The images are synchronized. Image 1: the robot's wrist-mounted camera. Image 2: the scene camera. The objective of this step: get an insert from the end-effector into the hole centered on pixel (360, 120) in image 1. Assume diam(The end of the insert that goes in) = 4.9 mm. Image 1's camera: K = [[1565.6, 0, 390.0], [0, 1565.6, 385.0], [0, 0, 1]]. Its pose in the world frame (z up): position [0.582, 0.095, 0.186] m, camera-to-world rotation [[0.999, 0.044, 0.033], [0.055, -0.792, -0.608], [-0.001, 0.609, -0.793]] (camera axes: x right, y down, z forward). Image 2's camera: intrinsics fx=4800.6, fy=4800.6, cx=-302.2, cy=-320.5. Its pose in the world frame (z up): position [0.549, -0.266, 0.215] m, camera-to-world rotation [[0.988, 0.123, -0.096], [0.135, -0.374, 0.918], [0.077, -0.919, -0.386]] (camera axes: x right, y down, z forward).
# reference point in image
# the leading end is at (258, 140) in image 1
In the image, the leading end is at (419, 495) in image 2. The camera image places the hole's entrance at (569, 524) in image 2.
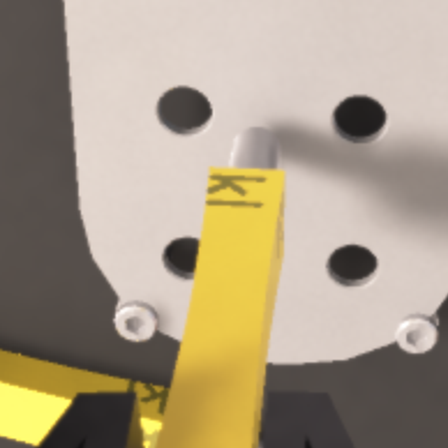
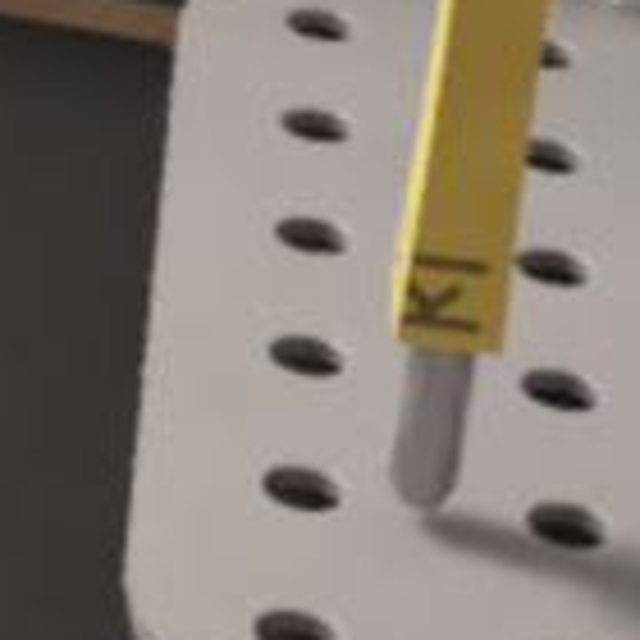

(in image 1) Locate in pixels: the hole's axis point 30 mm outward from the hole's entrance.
(354, 283)

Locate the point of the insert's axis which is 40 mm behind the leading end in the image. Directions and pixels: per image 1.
(222, 374)

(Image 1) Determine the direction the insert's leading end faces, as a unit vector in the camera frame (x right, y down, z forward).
[0.00, -0.60, 0.80]

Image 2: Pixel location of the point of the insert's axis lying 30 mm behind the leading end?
(480, 99)

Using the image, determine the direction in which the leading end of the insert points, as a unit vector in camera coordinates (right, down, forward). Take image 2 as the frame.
[-0.07, 0.92, 0.38]

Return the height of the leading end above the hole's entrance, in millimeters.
1.8 mm

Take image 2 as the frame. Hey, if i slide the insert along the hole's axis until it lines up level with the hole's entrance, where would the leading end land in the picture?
(416, 518)

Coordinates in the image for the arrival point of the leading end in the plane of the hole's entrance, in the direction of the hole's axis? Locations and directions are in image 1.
(259, 132)

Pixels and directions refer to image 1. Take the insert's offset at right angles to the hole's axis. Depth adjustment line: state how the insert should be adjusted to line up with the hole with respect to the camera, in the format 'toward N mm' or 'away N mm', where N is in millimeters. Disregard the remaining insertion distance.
toward 2.5 mm

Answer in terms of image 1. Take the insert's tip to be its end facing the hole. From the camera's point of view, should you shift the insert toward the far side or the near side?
The near side

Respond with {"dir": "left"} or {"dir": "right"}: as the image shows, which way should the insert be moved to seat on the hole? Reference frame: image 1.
{"dir": "right"}

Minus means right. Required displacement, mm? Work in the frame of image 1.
-10.2 mm

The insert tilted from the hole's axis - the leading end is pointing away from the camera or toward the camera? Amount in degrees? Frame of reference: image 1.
0°
